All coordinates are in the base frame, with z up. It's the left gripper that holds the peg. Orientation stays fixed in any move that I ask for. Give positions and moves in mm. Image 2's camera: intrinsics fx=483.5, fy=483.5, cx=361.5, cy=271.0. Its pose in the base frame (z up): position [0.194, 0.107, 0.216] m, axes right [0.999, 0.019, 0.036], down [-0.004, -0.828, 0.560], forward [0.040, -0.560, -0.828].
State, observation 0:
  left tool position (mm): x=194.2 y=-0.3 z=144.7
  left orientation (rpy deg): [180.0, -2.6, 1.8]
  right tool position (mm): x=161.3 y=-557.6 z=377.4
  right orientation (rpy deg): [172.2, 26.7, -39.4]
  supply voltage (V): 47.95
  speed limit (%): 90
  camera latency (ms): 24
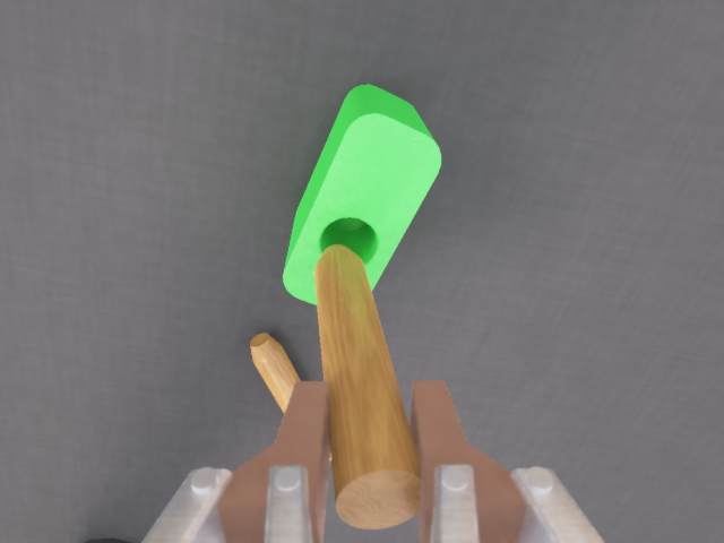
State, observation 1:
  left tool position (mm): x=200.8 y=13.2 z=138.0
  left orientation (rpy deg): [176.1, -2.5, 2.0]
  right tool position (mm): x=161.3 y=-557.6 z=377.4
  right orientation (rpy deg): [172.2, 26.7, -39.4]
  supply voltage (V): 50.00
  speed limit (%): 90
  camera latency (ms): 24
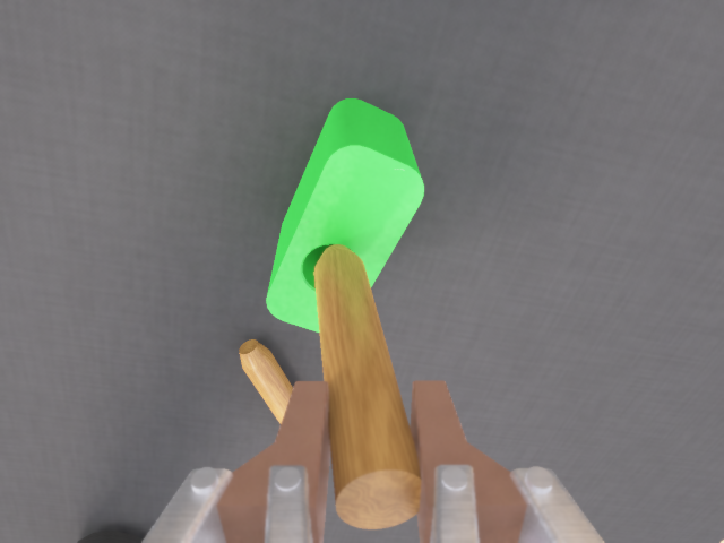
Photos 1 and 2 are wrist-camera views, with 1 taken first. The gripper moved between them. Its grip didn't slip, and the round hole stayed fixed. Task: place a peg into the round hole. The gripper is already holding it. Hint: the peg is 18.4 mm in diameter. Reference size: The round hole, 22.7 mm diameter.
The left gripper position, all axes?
x=200.8 y=13.2 z=138.0
